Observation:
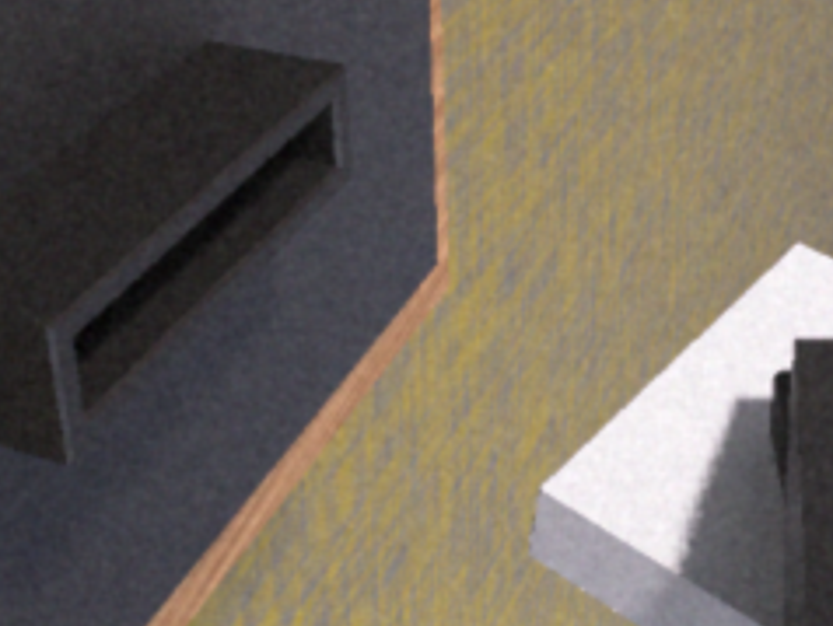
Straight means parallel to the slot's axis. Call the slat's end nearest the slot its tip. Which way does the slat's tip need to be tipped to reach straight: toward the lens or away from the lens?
Toward the lens, by 5.7°.

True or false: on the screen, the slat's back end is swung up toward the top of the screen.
False

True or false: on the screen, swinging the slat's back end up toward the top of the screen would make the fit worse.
False

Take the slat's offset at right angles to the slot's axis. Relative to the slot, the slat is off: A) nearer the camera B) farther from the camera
B

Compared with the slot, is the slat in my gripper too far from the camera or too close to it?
It's too far from the camera.

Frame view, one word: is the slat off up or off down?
down

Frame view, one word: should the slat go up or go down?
up
